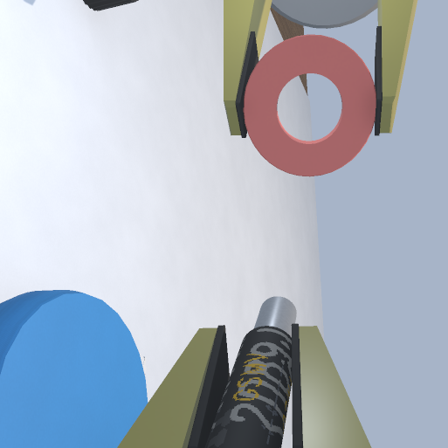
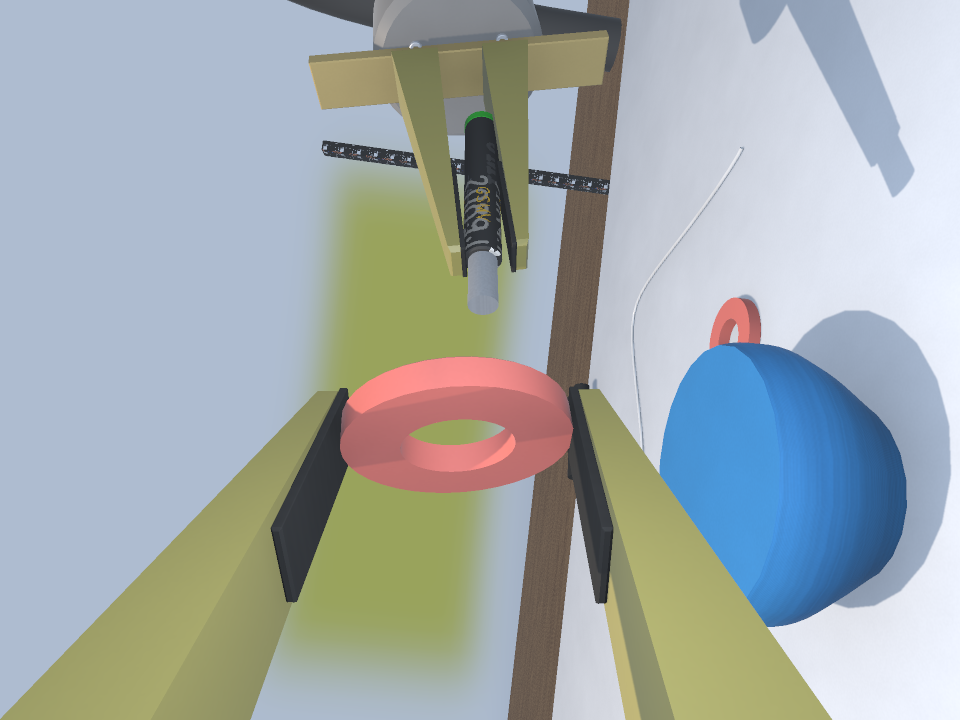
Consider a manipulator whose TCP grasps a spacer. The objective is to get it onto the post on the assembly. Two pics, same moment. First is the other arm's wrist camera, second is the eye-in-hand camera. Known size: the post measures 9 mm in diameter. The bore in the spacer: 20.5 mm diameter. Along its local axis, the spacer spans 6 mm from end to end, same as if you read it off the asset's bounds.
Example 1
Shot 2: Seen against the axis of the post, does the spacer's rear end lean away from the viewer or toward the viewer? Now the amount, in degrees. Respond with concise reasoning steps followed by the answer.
Leading end at [456, 419]
10 mm back along its center line: [459, 470]
If it were straight, that would be at [455, 470]
The difference has a component of 0.3 px toward the viewer
At about 2.34 px/mm, that's 0.3 / 2.34 = 0.1 mm
Its rear end leans asin(0.1 / 10) = 1° that way, so its leading end points away from the viewer
Answer: 1 degree toward
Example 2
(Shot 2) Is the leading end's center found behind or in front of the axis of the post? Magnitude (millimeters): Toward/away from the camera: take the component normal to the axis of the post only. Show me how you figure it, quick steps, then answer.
Shot 2: leading end at [456, 419], post at [483, 305]
Shot 1: leading end at [309, 109], post at [278, 312]
Let g be the gap along the axis, d the offset away from shot 2's camera, and s the offset to the right in shot 2
s ≈ -5.9 mm
In shot 2 it looks 20.8 mm out along the axis: 0.78 g + 0.63 d + 0.01 s = 20.8
In shot 1 it looks 63.1 mm out along the axis: 0.46 g - 0.85 d - 0.26 s = 63.1
Solving: g = 59.3 mm, d = -40.3 mm
Answer: 40.3 mm in front
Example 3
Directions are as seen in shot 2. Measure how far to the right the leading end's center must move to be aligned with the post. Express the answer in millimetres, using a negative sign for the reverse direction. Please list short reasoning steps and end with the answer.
Leading end at [456, 419], post at [483, 305]
Gap along the axis ≈ 59.3 mm
Pushed straight on, it lands at [460, 198]
Its miss has a component of 22.3 px to the left
Scale that way ≈ 3.78 px/mm
Offset = 22.3 / 3.78 = 5.9 mm
Answer: +5.9
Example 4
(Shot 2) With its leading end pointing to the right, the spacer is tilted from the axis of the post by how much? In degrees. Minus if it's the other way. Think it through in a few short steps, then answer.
Leading end at [456, 419]
10 mm back along its center line: [459, 470]
If it were straight, that would be at [455, 470]
The difference has a component of 4.1 px to the right
At about 5.75 px/mm, that's 4.1 / 5.75 = 0.7 mm
Its rear end leans asin(0.7 / 10) = 4° that way, so its leading end points to the left
Answer: -4
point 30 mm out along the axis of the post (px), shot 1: [290, 267]
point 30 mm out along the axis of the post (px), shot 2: [483, 393]
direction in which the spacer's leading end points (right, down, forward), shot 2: [-0.08, -0.82, 0.56]
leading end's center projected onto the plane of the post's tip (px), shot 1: [291, 141]
